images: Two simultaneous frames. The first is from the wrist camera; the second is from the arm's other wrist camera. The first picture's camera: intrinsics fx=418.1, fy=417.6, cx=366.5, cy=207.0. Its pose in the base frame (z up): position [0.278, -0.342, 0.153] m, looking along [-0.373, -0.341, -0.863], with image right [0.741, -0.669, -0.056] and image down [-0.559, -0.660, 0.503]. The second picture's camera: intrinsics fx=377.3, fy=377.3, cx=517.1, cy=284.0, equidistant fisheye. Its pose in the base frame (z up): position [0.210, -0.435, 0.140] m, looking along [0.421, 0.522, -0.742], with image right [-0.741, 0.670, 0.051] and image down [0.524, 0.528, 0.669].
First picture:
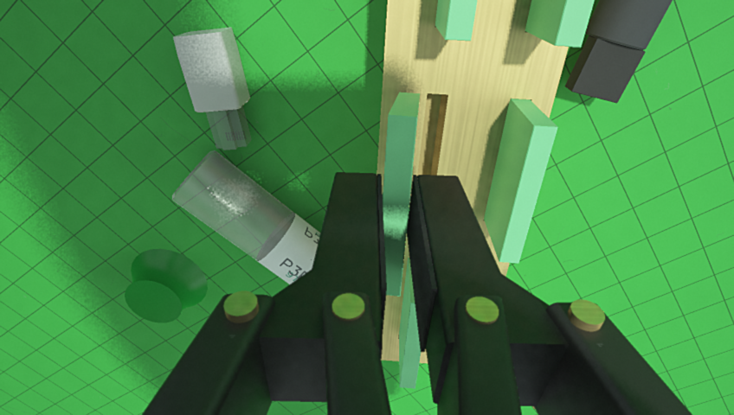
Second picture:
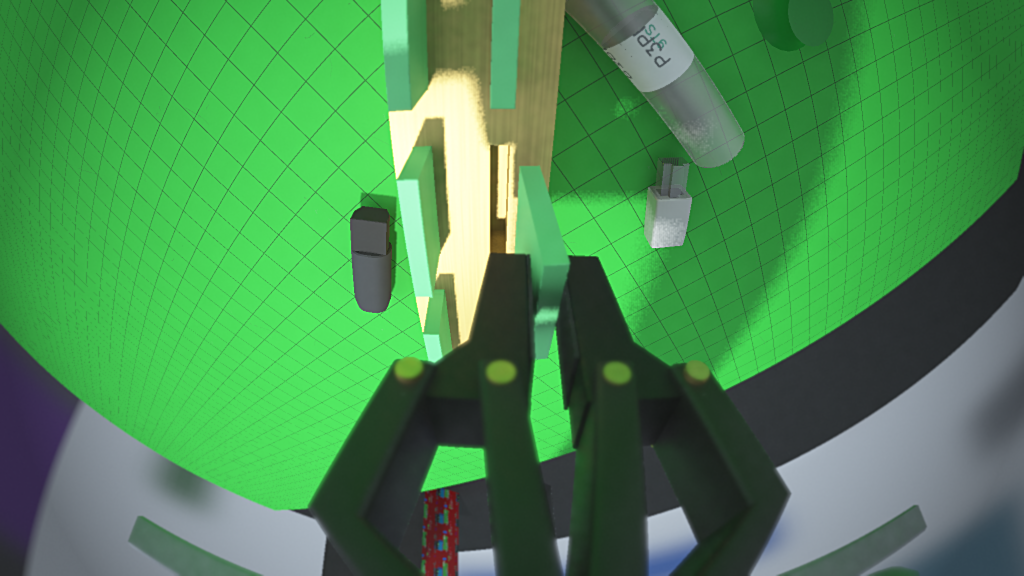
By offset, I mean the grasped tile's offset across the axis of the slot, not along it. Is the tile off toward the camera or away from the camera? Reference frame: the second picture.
away from the camera
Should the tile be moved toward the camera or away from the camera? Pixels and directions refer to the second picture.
toward the camera
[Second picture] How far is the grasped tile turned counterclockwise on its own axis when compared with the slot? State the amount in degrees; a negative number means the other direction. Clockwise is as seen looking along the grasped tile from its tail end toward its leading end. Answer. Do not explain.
0
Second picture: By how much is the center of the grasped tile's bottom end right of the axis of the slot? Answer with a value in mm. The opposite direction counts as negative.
8
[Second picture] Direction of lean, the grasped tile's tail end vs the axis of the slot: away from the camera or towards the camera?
Away
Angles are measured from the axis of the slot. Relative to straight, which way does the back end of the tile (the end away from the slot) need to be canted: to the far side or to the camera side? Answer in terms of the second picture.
Camera side
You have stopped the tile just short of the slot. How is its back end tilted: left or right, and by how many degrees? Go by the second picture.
Right, 4°
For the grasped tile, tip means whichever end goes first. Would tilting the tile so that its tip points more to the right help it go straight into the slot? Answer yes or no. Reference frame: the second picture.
yes
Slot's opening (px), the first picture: [429, 160]
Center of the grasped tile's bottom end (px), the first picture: [403, 164]
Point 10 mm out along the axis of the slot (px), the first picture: [431, 174]
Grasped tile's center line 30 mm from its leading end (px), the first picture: [397, 200]
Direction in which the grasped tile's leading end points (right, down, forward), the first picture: [0.13, -0.37, 0.92]
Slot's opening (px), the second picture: [498, 203]
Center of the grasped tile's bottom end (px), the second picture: [525, 220]
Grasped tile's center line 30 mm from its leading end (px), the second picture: [540, 294]
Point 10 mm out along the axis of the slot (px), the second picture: [499, 220]
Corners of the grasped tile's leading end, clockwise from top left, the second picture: [519, 165], [539, 165], [529, 264], [513, 264]
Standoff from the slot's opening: 8 mm
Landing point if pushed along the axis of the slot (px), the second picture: [523, 208]
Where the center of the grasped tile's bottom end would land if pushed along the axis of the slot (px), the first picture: [403, 154]
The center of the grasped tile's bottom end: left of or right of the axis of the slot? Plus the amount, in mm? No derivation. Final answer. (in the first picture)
Left, 8 mm
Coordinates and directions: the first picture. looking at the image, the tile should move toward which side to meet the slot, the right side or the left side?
the right side
